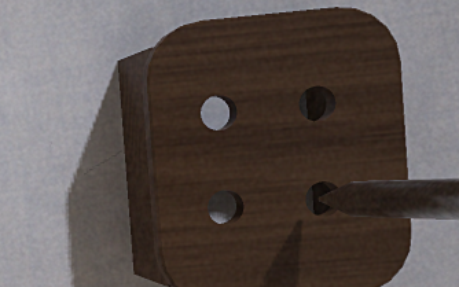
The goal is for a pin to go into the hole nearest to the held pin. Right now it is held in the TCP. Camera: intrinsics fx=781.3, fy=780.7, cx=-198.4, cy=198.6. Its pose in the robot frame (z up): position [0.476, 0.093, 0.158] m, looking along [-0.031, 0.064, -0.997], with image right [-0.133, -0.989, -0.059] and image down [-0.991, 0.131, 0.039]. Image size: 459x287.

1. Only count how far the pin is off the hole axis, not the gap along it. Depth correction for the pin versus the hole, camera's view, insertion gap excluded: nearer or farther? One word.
farther
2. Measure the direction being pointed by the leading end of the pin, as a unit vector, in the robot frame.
[-0.03, 0.06, -1.00]
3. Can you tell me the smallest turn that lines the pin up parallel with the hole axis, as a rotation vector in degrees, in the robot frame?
[-4, -2, 0]
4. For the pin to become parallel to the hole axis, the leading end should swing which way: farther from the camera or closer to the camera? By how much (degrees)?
3 deg farther
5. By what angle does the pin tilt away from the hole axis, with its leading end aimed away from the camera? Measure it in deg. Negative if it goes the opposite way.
-3
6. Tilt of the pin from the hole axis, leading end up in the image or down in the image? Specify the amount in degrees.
2 deg down
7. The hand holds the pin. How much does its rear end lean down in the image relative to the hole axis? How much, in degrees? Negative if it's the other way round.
-2
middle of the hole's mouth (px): [323, 199]
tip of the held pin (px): [320, 199]
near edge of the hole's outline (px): [305, 197]
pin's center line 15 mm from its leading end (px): [388, 199]
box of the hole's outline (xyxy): [305, 181, 342, 216]
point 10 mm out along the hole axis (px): [362, 201]
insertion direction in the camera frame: [0.06, -0.04, 1.00]
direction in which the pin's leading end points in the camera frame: [0.00, 0.00, 1.00]
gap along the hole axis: 3.4 mm
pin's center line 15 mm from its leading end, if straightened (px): [382, 203]
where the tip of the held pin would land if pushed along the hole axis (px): [308, 198]
